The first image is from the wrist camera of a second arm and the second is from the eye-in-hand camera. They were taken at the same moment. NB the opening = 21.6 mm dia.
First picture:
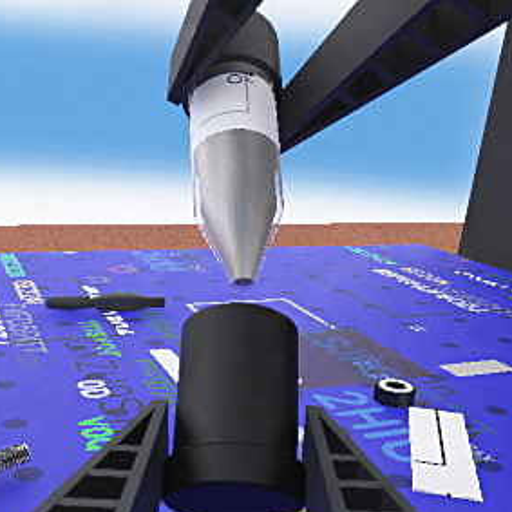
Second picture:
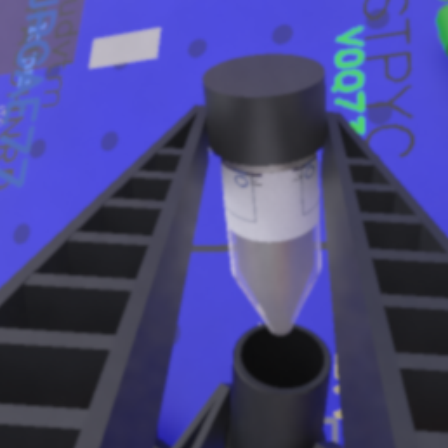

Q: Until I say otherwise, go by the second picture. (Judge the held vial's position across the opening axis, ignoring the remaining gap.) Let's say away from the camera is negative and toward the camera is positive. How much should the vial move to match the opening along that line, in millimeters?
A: -2.1 mm
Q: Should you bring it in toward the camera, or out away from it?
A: Out away from it
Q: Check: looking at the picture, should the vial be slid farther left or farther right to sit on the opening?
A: Farther right
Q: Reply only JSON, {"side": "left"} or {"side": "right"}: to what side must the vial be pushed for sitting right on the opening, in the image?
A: {"side": "right"}
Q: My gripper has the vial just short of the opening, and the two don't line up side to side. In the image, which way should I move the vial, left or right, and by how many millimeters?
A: Right, 1.0 mm
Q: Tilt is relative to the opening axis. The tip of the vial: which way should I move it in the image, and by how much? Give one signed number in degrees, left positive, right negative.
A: 6.3°
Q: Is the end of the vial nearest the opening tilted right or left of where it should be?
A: right
